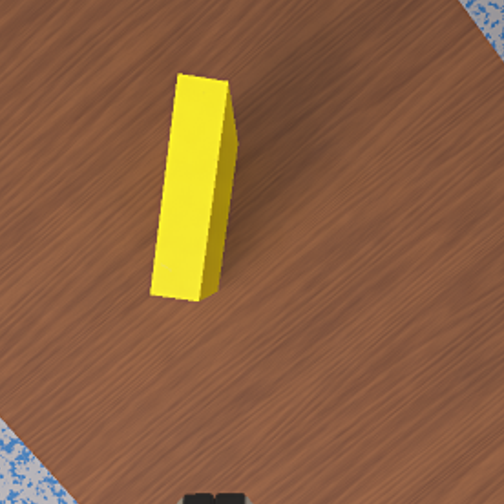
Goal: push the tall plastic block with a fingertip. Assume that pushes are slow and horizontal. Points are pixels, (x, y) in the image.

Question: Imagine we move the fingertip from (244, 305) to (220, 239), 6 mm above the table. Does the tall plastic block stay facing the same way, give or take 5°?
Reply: No
